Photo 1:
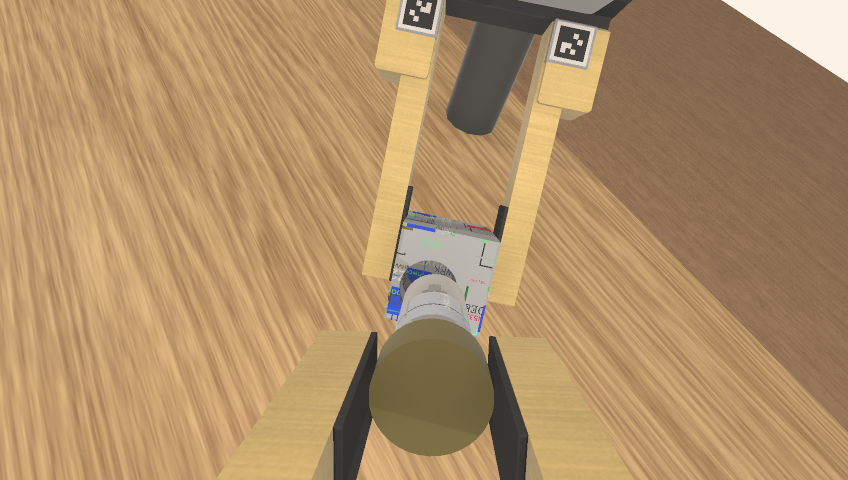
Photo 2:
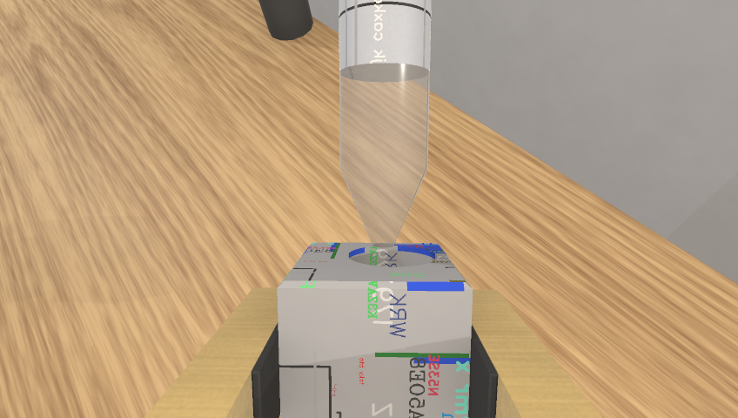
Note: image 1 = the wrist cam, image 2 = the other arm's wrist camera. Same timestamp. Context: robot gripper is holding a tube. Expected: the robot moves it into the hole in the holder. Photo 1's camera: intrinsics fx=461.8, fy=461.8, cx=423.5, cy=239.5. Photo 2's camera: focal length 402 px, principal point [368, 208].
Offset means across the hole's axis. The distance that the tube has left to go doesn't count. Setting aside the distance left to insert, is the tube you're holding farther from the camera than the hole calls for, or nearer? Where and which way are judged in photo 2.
Nearer
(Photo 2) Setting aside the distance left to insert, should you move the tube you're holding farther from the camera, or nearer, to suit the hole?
Farther
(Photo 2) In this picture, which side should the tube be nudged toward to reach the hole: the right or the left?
It should be nudged toward the right.
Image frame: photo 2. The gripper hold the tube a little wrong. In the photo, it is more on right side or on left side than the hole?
Left side
